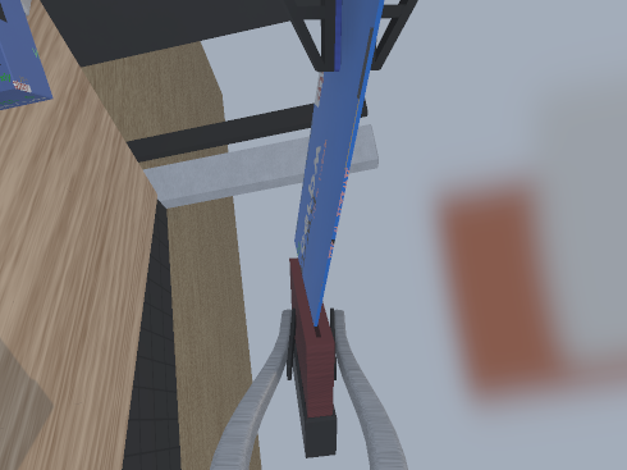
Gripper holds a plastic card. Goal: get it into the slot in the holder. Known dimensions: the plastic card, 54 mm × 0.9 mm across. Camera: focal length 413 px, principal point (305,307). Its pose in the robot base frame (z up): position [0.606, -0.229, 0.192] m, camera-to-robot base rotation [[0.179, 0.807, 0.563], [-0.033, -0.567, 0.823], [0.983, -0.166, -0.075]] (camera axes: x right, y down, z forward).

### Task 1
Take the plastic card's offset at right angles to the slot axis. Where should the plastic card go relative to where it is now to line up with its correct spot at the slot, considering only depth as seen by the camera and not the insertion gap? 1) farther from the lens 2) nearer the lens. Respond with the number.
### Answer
1

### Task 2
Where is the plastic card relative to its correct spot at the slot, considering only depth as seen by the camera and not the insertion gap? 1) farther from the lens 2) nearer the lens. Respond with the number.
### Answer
2

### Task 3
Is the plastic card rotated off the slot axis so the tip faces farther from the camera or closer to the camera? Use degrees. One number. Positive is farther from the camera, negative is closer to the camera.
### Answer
-1

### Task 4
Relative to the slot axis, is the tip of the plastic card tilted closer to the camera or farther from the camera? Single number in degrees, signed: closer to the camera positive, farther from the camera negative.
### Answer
+1

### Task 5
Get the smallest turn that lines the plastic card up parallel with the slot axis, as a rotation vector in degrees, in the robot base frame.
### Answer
[0, -10, 1]

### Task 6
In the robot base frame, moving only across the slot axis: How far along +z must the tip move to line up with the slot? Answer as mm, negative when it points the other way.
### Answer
+2

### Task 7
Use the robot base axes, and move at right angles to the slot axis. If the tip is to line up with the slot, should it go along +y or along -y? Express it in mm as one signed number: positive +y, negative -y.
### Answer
+21

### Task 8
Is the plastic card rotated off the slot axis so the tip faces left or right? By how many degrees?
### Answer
left, 10°

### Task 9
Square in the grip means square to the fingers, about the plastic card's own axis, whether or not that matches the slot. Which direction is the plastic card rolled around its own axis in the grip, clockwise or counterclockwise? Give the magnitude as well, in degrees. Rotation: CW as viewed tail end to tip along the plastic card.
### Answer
0°

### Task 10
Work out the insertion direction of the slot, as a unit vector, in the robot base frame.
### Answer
[0.99, 0.00, -0.16]

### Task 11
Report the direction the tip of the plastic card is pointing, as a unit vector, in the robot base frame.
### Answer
[0.95, -0.01, -0.32]

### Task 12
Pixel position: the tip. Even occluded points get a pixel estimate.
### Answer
(303,277)

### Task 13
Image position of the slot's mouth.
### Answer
(308,294)

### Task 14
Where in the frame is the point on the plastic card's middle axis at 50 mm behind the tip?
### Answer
(332,111)

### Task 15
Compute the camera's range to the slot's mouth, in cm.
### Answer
16.3 cm

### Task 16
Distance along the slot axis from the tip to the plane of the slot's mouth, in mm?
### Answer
20 mm

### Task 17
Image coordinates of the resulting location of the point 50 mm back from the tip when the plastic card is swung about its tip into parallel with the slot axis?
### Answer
(299,109)

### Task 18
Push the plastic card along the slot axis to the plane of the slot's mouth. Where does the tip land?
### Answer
(305,326)

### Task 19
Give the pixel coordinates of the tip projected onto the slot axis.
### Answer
(307,248)

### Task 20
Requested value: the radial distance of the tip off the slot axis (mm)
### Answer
21 mm
